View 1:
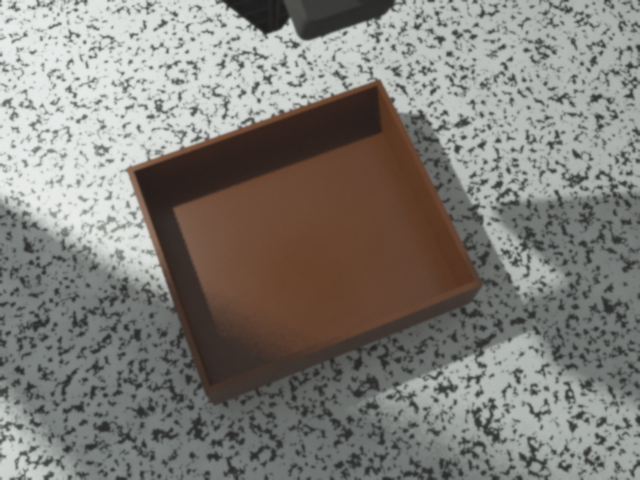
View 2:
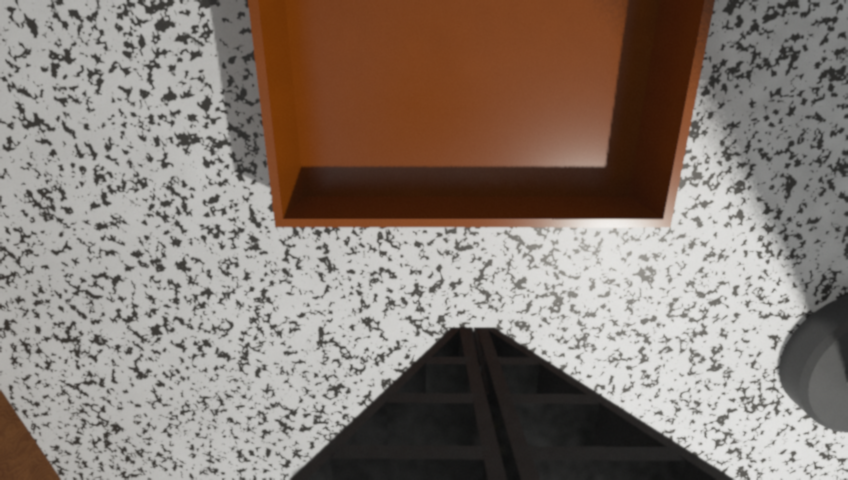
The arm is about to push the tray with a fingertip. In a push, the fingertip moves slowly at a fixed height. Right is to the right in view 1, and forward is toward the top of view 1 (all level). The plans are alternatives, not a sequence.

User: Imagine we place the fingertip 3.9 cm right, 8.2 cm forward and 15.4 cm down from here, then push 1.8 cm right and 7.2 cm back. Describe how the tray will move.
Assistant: It slides, and turns clockwise by about 10° (seen from above).

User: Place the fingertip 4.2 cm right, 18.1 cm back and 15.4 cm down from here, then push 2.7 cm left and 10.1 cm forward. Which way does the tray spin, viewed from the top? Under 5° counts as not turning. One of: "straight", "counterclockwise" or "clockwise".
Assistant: straight

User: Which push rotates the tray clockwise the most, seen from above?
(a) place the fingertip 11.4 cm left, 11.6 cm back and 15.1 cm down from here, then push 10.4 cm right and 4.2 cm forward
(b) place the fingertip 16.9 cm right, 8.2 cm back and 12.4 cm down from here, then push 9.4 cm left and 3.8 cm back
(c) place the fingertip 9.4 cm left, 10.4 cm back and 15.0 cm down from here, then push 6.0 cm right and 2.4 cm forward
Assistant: (b)

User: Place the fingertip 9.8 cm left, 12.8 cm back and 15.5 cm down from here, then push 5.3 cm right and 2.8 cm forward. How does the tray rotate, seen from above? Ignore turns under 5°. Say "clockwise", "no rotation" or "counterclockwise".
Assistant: no rotation

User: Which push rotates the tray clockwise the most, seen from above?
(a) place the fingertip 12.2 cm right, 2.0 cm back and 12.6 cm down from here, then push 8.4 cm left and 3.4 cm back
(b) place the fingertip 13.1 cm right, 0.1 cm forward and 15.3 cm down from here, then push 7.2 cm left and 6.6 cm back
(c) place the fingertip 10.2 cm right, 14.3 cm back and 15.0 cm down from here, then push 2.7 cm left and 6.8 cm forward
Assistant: (b)
